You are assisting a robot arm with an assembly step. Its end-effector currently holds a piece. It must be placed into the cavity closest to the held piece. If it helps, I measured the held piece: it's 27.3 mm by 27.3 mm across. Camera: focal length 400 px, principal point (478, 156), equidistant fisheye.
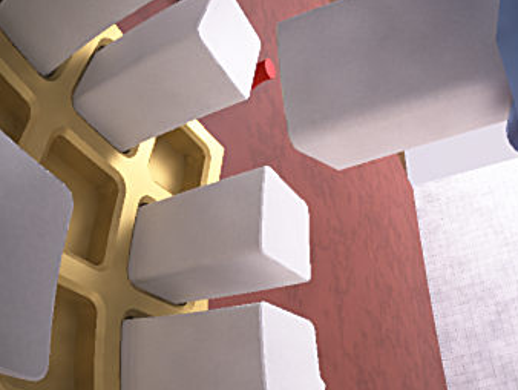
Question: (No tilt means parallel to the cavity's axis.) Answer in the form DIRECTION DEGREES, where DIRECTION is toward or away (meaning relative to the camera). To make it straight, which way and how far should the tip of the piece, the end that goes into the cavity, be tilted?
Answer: away 2
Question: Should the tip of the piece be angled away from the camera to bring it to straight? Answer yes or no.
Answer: yes
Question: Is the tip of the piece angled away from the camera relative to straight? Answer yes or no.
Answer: no
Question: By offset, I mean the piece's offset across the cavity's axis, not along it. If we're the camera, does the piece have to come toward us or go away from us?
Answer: toward us
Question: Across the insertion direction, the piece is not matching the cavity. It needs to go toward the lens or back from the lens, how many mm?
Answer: Toward the lens, 7.6 mm.
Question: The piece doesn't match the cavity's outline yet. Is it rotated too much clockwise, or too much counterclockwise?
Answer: It's rotated too much counterclockwise.
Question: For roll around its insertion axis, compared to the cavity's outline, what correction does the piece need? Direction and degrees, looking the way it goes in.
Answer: Clockwise 23°
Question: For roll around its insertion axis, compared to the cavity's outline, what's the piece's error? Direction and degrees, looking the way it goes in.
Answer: Counterclockwise 23°
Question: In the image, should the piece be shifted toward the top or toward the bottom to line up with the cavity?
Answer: Toward the bottom
